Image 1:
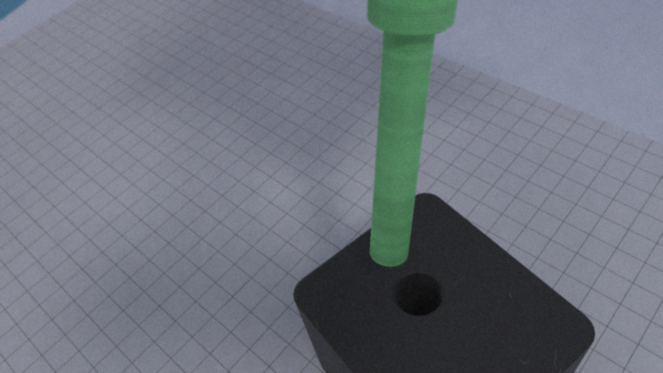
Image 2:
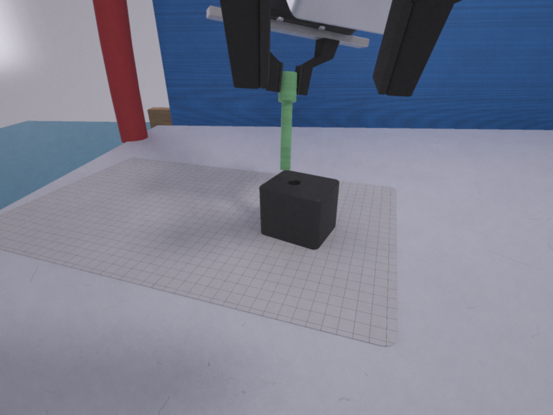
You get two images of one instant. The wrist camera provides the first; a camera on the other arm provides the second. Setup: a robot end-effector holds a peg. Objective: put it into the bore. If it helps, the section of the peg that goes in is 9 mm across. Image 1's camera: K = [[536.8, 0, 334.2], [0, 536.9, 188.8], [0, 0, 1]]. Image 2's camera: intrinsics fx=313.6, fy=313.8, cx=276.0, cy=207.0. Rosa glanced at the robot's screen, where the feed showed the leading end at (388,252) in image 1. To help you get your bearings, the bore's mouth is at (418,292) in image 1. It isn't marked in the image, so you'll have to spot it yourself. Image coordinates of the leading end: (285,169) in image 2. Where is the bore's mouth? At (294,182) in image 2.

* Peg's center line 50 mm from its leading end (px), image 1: (407,53)
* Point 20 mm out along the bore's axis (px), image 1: (417,249)
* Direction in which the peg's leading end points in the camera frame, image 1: [0.00, 0.78, 0.62]
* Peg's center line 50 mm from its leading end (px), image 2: (286,109)
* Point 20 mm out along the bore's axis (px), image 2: (294,160)
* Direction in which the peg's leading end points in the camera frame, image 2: [-0.02, 0.98, 0.22]
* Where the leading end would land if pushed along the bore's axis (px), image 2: (285,181)
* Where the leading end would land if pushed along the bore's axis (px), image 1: (391,274)
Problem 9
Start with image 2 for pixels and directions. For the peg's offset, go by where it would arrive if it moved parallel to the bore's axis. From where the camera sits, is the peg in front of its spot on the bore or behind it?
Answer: behind
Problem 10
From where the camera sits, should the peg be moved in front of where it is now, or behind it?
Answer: in front
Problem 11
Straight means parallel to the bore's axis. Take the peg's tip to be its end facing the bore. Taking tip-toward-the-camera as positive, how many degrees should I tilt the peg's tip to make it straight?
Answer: -15 degrees
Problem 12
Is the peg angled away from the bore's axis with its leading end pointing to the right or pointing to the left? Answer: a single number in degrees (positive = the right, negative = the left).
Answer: -1
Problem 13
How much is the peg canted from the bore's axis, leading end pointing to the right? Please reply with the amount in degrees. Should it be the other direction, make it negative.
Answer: -1
